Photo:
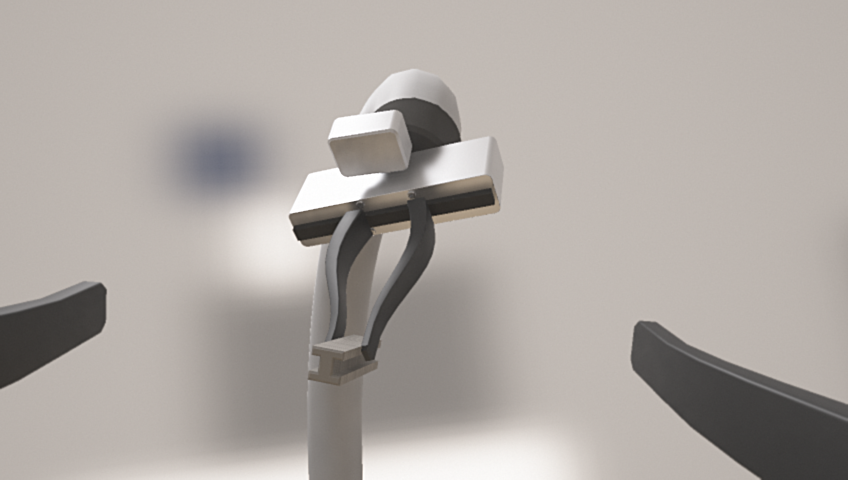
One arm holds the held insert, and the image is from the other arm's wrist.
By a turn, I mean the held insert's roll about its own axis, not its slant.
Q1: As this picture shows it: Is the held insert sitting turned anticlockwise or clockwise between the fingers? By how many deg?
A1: 17.5° clockwise
